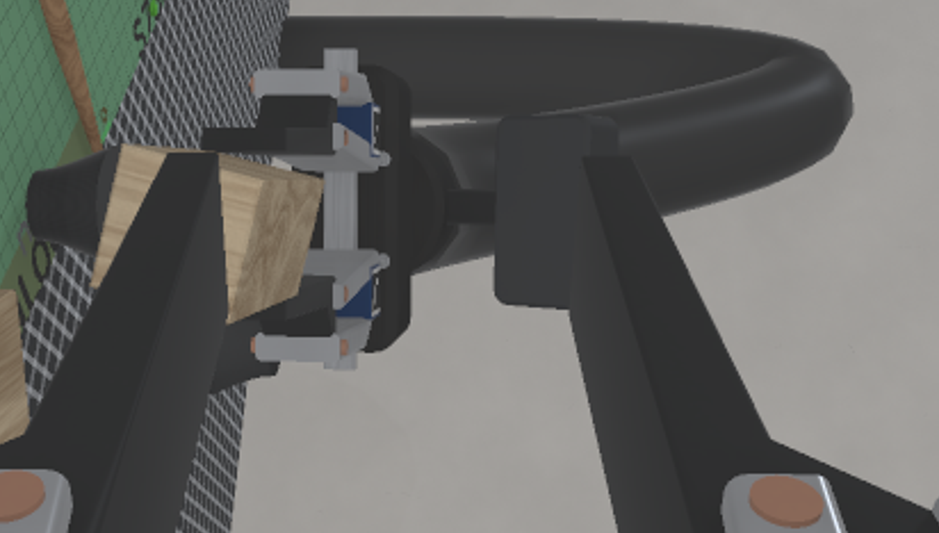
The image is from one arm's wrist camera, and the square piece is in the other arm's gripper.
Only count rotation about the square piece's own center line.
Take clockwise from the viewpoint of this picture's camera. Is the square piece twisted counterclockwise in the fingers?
No

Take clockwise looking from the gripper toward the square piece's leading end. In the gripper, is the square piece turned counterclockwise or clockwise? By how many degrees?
Counterclockwise, 14°

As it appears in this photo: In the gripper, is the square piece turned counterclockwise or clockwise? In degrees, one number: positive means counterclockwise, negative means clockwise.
-14

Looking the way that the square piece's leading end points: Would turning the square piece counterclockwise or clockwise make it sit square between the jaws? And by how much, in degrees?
Clockwise, 14°
